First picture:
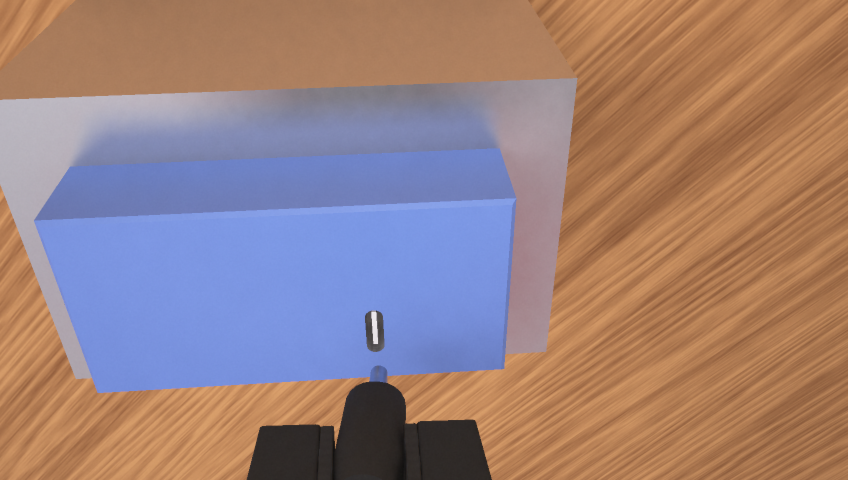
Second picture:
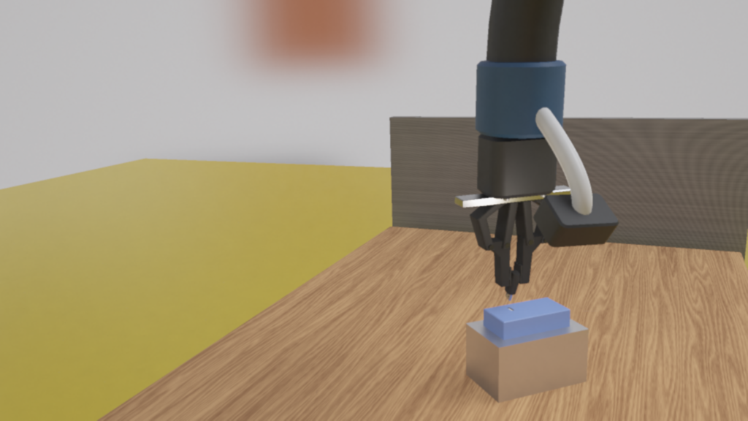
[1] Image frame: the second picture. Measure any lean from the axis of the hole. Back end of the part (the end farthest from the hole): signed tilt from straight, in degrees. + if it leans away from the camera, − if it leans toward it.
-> -13°
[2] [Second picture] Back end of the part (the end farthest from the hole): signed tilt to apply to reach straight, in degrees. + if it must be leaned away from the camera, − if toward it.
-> 13°
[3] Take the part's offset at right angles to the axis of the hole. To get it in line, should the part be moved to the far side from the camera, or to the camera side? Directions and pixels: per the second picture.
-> To the camera side, 3.3 mm.
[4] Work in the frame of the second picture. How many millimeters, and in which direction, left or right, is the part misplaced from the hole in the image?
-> 2.4 mm, left
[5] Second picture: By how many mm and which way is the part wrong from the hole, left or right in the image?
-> 2.4 mm left
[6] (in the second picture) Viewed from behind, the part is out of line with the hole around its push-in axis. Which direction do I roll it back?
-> Counterclockwise
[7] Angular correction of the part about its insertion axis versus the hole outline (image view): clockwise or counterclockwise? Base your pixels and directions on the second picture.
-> counterclockwise
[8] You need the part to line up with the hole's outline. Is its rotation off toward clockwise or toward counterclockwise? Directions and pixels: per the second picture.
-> It's off toward clockwise.
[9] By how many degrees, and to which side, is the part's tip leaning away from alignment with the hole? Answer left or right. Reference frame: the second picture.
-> 13 degrees, left
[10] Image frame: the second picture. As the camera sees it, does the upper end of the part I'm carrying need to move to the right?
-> No
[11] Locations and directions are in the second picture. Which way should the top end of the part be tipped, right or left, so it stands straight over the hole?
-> It should be tipped left.
